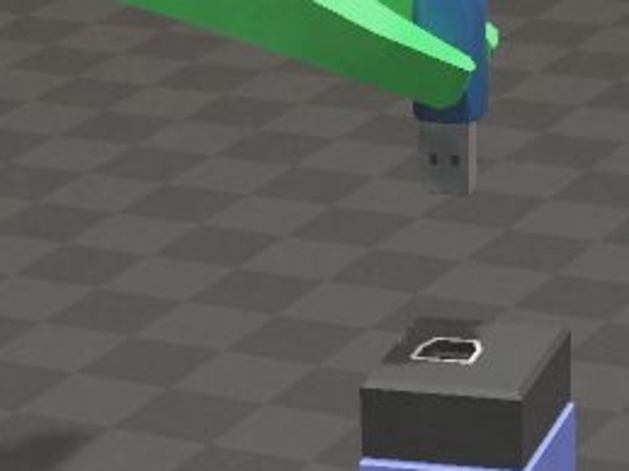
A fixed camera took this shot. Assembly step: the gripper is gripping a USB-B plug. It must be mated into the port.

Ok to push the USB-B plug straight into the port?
No. Move the USB-B plug 1.1 mm left. Then guide it straight in.
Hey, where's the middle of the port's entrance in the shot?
(448, 350)
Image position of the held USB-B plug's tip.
(451, 186)
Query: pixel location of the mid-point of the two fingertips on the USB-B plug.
(476, 73)
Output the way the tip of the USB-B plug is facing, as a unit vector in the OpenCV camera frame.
[0.03, 0.89, 0.45]
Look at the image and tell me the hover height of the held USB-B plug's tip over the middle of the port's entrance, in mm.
27.7
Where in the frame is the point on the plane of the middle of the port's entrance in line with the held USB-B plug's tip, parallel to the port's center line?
(455, 350)
